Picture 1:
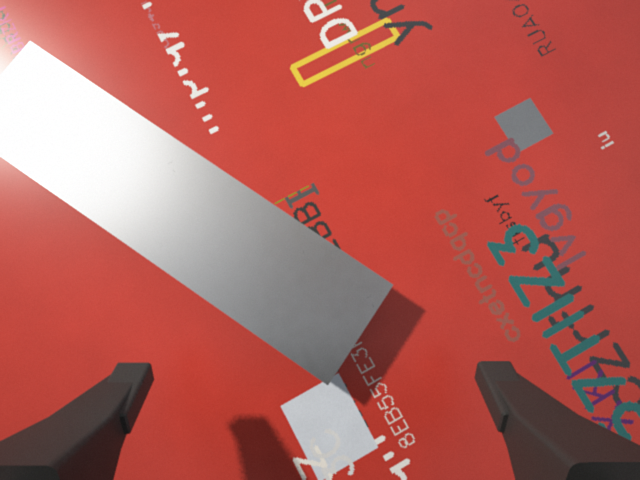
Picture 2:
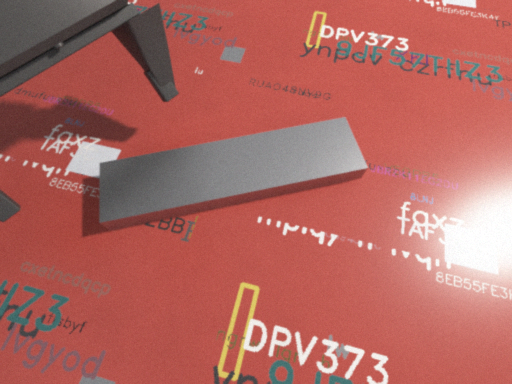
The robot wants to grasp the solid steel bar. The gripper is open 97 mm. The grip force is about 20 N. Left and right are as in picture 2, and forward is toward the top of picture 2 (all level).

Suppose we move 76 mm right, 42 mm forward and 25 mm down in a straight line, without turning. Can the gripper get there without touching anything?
No
